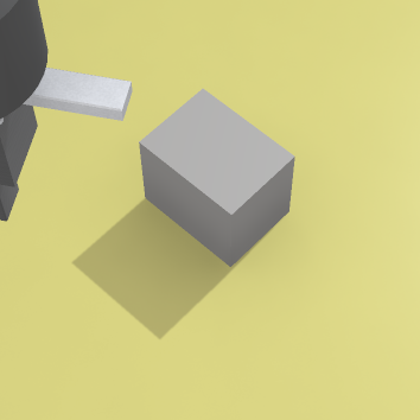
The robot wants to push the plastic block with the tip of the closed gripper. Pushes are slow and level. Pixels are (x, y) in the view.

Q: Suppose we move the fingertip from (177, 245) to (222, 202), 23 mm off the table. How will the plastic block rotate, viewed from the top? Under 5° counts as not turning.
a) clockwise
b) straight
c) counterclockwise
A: c
